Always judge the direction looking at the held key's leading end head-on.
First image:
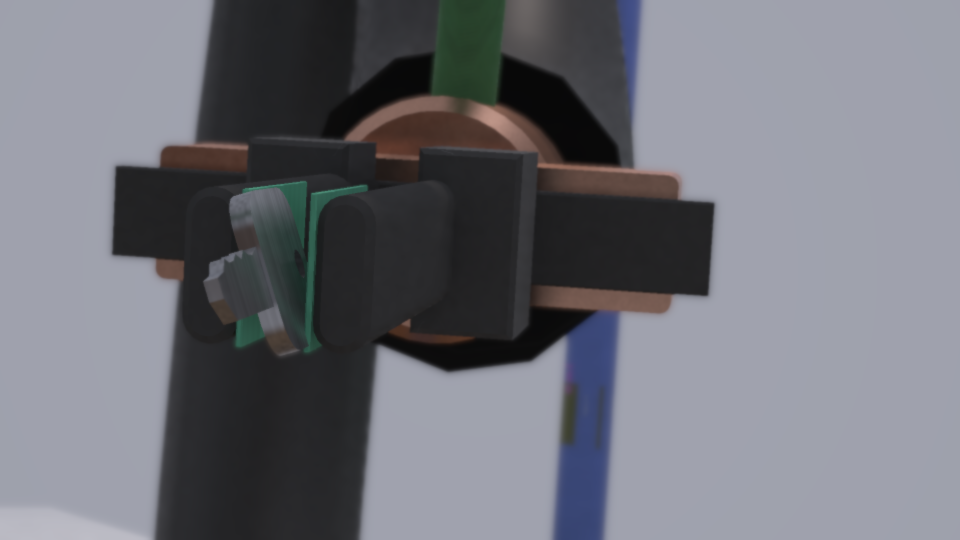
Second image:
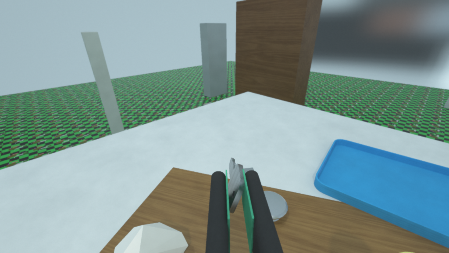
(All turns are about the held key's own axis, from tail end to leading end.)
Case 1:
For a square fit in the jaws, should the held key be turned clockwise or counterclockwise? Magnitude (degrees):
clockwise, 20°

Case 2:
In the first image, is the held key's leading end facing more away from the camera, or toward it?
toward
